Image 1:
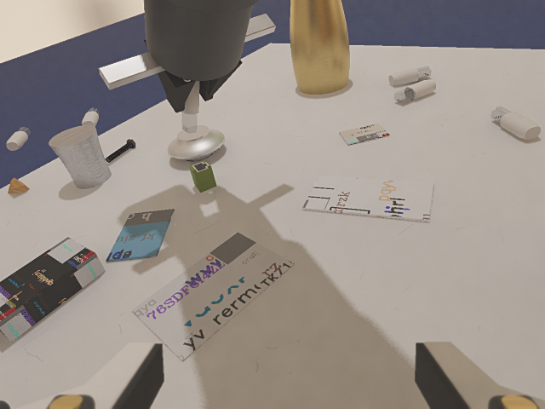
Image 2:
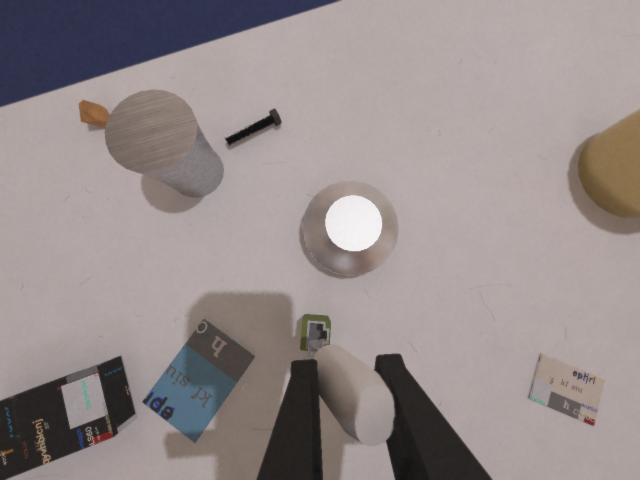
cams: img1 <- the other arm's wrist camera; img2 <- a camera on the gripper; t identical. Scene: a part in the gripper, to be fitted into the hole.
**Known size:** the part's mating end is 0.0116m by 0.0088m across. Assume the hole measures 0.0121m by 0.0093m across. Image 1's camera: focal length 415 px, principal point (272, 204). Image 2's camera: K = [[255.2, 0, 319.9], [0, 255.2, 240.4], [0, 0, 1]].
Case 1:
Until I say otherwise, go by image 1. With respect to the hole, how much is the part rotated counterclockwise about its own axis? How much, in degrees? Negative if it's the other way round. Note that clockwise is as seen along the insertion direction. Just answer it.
+7
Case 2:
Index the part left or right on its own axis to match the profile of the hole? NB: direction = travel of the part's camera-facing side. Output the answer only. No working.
left
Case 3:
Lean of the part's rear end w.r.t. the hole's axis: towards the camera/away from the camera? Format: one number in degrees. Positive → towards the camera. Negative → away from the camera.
-3
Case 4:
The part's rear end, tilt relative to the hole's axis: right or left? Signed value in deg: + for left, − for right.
-17
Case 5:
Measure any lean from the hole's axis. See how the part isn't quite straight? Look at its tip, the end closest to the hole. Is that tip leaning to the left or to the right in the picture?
Left
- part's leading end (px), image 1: (188, 130)
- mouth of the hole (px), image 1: (200, 166)
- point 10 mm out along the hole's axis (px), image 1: (196, 156)
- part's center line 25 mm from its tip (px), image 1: (189, 98)
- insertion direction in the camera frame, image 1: [0.16, 0.80, 0.57]
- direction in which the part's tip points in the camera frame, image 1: [-0.11, 0.88, 0.46]
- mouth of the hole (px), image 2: (315, 335)
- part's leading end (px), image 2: (316, 355)
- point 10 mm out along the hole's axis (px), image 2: (315, 340)
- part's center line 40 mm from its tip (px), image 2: (367, 406)
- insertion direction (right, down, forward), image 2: [-0.03, 0.14, 0.99]
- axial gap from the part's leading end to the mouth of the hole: 33 mm
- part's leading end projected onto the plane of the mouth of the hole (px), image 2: (315, 335)
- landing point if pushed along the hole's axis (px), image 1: (200, 167)
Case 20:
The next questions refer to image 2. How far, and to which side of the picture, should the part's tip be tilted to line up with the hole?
17° to the right
